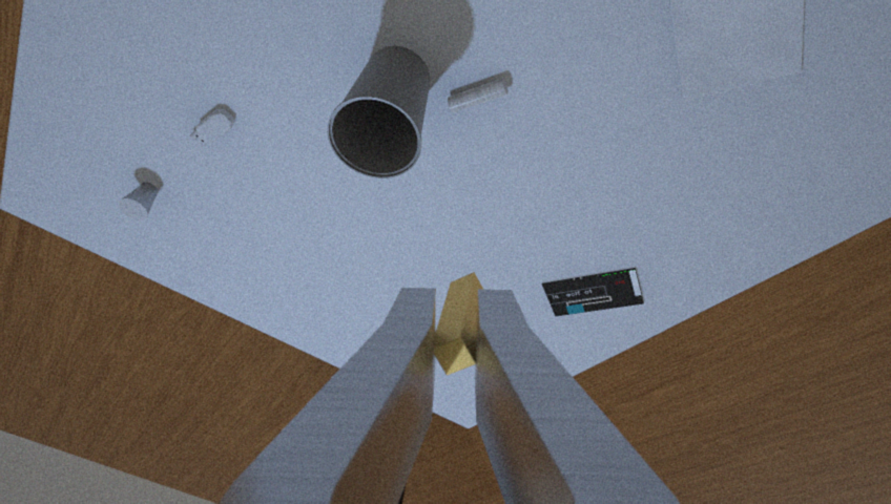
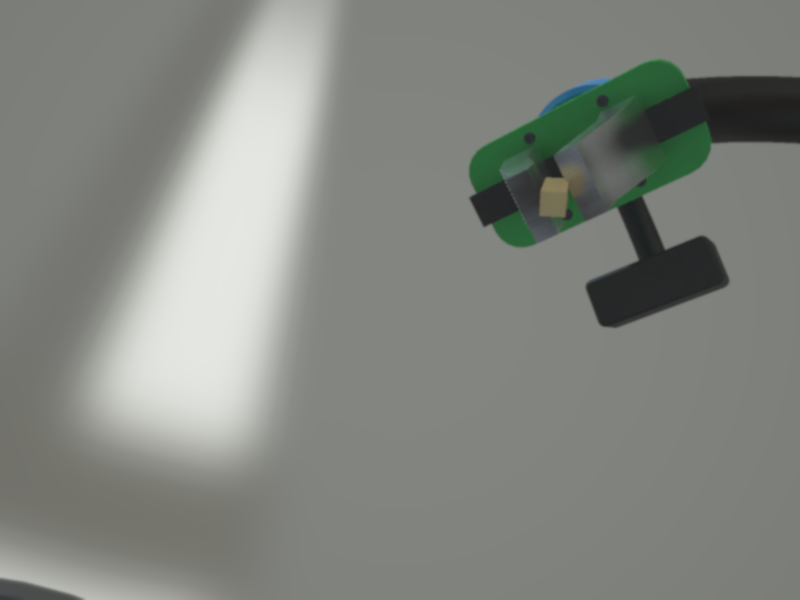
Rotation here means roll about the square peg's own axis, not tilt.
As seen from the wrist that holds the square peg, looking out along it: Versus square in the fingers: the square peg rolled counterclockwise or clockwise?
counterclockwise

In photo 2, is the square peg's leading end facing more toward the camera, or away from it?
toward

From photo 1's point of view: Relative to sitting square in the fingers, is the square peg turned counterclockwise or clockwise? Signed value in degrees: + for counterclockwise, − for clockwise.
+29

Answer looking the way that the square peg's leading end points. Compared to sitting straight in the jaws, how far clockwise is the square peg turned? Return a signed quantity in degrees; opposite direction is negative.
-29

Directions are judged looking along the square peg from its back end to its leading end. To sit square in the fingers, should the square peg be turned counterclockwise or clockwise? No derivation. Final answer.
clockwise
